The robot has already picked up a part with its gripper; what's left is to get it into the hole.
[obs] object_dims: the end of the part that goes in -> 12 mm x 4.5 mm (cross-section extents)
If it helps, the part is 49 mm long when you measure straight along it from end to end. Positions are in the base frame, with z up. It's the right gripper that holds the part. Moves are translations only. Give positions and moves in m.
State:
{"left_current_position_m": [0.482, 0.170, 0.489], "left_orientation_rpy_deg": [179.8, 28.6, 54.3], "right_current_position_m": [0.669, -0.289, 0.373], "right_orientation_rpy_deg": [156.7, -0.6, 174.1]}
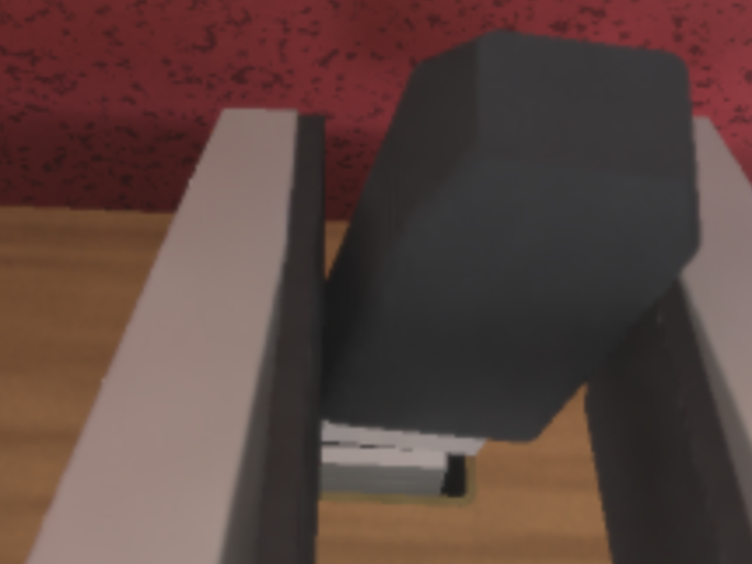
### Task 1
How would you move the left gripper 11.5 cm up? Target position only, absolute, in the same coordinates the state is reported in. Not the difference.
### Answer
[0.482, 0.170, 0.604]
